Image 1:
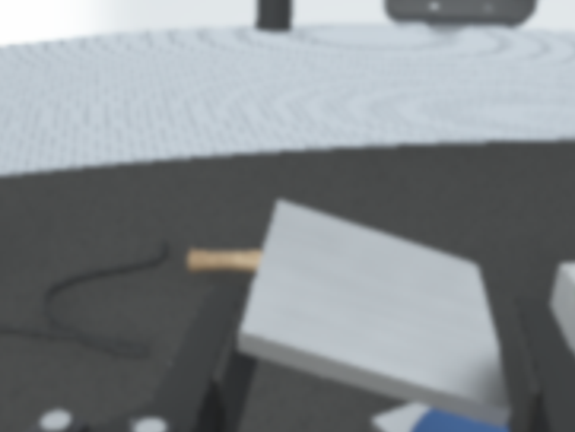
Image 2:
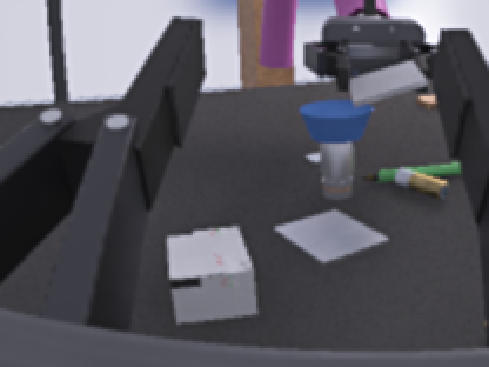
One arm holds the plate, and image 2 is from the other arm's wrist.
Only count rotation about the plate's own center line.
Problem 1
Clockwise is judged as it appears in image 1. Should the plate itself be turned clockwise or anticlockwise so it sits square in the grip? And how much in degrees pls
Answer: Anticlockwise, 18 degrees
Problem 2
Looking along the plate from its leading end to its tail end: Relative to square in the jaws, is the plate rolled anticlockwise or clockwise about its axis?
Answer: Anticlockwise
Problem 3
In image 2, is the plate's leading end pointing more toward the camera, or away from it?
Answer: Toward
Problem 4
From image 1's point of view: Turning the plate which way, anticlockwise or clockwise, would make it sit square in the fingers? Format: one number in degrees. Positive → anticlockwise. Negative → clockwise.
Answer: 18
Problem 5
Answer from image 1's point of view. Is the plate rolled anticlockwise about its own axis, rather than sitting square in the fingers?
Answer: No
